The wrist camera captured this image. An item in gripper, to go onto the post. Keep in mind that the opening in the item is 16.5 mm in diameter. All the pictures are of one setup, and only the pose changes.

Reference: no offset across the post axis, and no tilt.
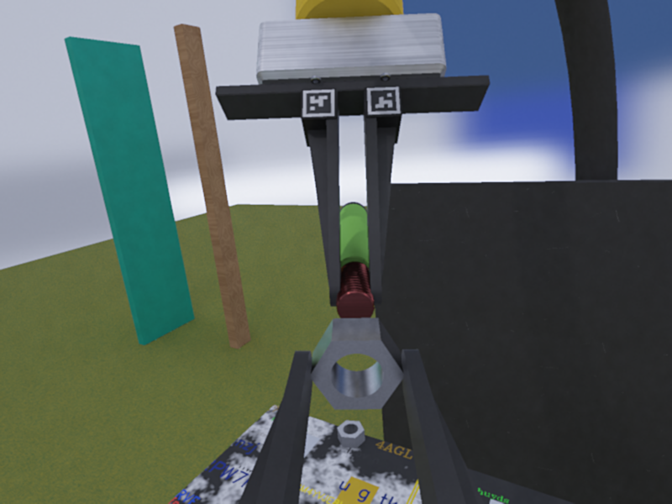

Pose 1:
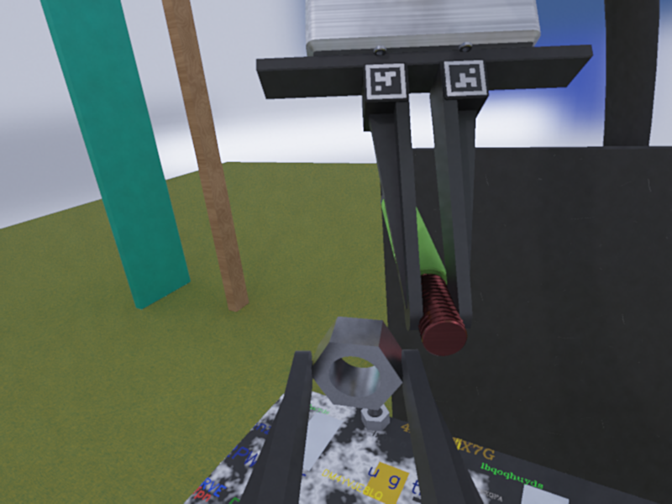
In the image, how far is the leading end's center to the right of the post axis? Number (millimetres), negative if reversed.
-28.6

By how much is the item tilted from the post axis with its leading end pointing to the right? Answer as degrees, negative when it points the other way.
10

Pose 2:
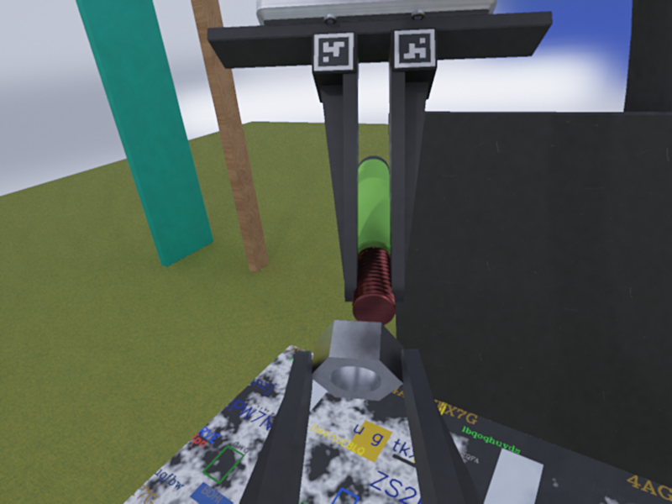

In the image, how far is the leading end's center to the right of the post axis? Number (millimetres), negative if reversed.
-4.9

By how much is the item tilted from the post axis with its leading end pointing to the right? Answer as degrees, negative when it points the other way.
3

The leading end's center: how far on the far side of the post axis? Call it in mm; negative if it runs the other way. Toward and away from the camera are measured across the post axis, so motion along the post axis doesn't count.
3.5

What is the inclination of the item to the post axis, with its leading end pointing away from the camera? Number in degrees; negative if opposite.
-13

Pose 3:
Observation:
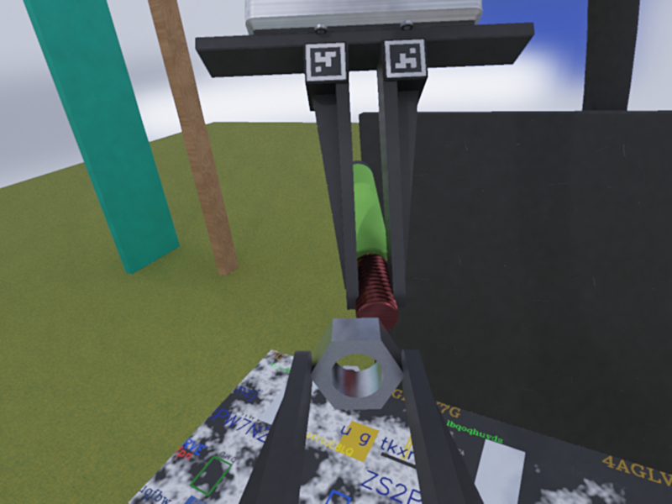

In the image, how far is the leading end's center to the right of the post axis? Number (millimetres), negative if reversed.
-8.6

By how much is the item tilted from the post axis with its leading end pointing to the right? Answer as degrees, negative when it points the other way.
1

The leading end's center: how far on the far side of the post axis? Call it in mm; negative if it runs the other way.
2.1

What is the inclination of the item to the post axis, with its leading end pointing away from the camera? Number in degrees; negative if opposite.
11

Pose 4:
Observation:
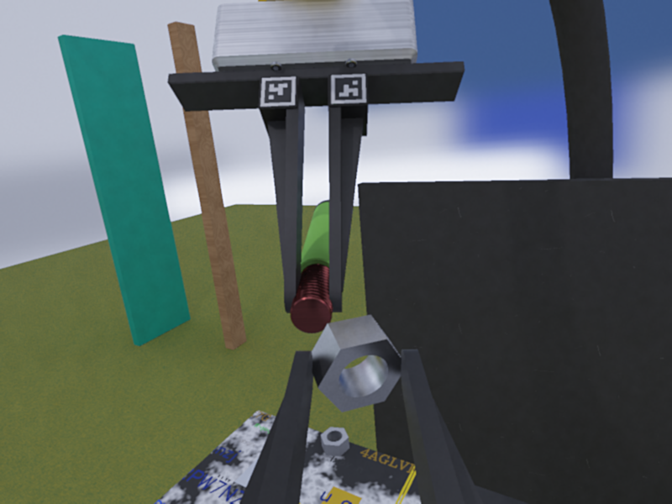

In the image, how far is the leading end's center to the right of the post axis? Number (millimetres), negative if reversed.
14.7

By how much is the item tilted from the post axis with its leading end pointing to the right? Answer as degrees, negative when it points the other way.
-20

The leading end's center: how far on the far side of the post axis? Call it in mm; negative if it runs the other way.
3.3

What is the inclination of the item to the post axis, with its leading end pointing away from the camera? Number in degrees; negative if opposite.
-4
